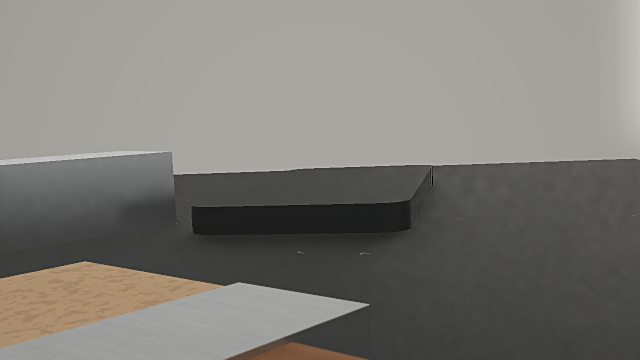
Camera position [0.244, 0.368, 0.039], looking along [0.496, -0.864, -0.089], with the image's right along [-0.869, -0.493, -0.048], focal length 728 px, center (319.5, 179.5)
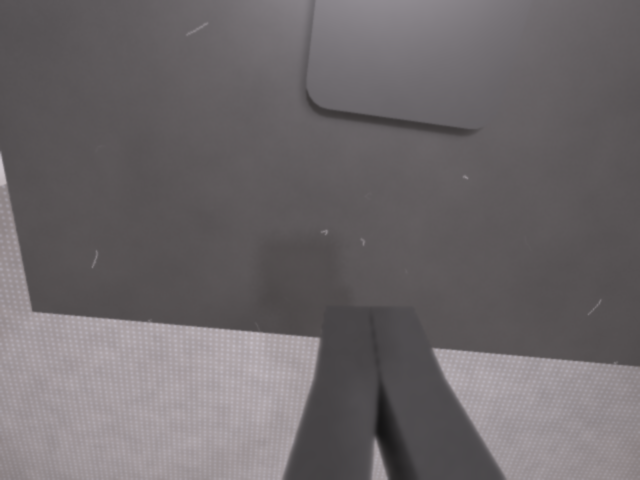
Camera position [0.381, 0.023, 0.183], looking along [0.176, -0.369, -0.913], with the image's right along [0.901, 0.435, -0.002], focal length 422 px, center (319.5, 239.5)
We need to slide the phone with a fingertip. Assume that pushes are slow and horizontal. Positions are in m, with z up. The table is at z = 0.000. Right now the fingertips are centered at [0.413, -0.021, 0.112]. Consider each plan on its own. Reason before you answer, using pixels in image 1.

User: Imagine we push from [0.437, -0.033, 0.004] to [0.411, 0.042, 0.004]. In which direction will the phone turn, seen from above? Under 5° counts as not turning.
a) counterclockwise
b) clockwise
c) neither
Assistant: Center of mass: [336, 192]
Path: [372, 169] to [353, 182]
The line of the push goes through the center of mass.
That leaves almost no lever to turn it.
Answer: c

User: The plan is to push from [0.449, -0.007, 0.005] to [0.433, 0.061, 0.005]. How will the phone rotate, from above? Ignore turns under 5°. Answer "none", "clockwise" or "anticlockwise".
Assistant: Center of mass: [336, 192]
Path: [333, 172] to [297, 184]
Looking along the push, its line passes 0.030 m right of the center of mass.
Pushing on the right turns it counterclockwise.
Answer: anticlockwise
